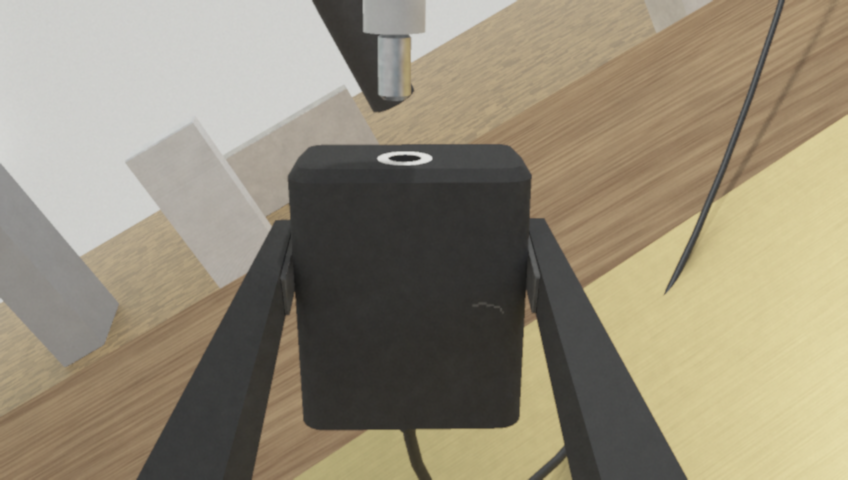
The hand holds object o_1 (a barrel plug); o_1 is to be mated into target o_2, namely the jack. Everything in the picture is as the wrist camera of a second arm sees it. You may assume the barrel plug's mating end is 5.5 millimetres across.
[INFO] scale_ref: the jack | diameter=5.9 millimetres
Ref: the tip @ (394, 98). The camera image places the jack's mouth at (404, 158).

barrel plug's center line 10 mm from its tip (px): (394, 37)
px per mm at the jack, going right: 5.7
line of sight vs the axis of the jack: 76°
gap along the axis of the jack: 11 mm
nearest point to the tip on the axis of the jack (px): (404, 97)

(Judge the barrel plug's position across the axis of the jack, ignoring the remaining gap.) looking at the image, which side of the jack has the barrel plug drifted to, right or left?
left

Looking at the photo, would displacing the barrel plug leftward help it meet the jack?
No

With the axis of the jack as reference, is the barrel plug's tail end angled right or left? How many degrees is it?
1° right

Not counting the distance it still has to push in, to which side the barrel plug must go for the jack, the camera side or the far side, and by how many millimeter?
To the far side, 1 mm.

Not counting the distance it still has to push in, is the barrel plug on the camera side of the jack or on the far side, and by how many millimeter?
On the camera side, 1 mm.
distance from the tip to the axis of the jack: 2 mm
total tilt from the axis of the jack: 1°
